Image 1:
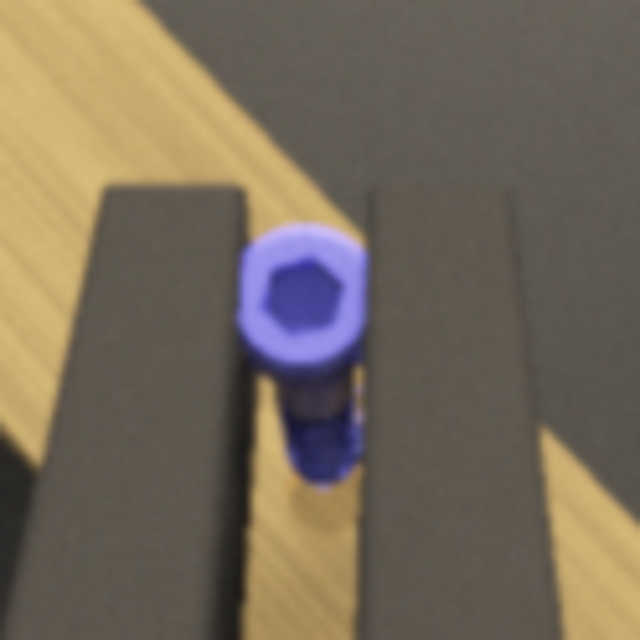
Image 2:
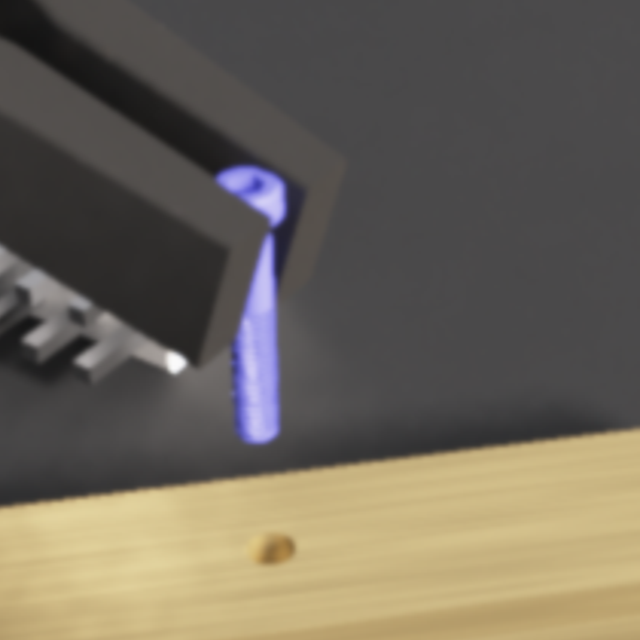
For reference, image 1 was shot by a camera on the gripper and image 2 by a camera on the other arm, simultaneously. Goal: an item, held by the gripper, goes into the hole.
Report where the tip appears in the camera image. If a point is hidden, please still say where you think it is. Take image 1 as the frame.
[323, 449]
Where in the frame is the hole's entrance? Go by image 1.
[327, 491]
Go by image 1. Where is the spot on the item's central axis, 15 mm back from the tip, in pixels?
[312, 370]
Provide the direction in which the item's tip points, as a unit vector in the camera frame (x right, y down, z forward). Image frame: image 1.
[-0.01, 0.47, 0.89]
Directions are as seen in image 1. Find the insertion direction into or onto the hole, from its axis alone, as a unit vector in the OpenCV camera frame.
[-0.01, 0.45, 0.89]
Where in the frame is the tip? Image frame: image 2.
[256, 429]
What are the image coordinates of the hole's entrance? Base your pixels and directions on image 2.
[270, 549]
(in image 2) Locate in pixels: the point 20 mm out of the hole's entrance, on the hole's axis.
[261, 375]
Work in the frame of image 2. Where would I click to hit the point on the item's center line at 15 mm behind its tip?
[250, 292]
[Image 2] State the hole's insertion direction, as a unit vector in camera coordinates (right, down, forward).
[0.00, 0.84, 0.54]
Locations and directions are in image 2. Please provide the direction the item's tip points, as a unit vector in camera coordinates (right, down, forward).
[-0.01, 0.84, 0.55]
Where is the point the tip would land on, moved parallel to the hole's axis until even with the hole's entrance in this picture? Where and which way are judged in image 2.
[263, 548]
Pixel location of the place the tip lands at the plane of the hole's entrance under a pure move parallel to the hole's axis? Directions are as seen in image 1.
[331, 504]
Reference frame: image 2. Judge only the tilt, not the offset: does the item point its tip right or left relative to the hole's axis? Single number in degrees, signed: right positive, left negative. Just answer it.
0
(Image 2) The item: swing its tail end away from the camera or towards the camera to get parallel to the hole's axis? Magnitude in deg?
1 degree away
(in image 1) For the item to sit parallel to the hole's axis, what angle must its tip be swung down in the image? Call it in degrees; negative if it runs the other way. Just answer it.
-1
